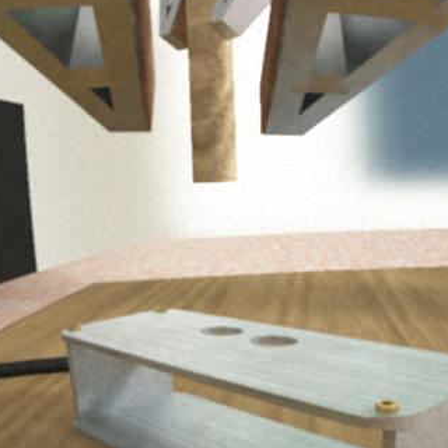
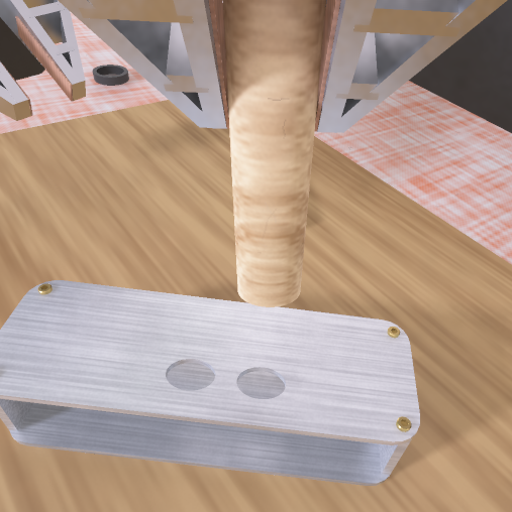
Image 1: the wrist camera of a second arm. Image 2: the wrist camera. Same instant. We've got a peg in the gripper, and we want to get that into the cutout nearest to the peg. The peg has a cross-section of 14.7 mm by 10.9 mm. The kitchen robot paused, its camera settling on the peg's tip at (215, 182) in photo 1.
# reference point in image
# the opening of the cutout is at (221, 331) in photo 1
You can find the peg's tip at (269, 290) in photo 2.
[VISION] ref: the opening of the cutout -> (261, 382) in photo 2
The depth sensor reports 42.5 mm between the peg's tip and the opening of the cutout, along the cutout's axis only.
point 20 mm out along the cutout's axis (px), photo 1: (216, 262)
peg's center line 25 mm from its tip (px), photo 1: (212, 95)
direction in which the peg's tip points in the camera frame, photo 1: [0.03, 0.97, 0.25]
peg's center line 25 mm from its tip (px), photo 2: (270, 202)
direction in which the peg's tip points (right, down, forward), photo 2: [-0.05, 0.72, 0.69]
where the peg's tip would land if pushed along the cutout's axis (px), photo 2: (260, 386)
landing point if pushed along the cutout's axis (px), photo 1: (225, 330)
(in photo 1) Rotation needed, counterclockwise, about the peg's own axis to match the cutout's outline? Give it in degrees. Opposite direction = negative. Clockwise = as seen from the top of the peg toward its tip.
-6
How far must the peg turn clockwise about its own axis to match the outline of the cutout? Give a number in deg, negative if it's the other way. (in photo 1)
6
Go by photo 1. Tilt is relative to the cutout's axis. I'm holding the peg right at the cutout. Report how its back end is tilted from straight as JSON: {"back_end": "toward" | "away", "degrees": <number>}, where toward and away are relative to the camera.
{"back_end": "toward", "degrees": 2}
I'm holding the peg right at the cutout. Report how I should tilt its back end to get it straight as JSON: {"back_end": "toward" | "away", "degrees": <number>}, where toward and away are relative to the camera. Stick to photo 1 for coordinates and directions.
{"back_end": "away", "degrees": 2}
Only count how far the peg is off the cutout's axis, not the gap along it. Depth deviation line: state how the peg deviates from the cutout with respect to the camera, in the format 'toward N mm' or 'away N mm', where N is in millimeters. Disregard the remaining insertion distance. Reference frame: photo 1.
away 0.8 mm
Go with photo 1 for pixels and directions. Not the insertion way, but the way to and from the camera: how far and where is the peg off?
0.8 mm too far from the camera
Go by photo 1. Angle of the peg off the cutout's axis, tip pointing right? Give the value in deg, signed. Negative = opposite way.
-2
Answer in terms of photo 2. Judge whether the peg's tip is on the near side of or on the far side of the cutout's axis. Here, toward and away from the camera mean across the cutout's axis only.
near side
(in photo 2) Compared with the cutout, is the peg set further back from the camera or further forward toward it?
Further forward
